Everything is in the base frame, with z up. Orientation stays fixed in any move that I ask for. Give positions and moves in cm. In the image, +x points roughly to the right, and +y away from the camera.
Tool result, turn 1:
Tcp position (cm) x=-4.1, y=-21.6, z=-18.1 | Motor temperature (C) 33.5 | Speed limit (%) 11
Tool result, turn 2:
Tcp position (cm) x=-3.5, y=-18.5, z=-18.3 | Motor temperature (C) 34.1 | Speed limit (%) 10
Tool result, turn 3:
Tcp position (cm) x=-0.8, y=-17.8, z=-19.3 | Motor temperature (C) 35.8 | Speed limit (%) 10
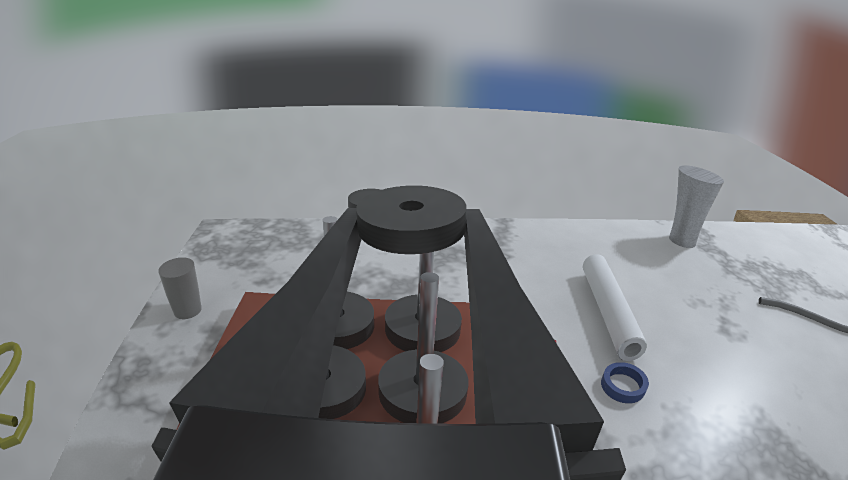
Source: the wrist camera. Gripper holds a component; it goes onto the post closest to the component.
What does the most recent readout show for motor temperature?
35.8 C
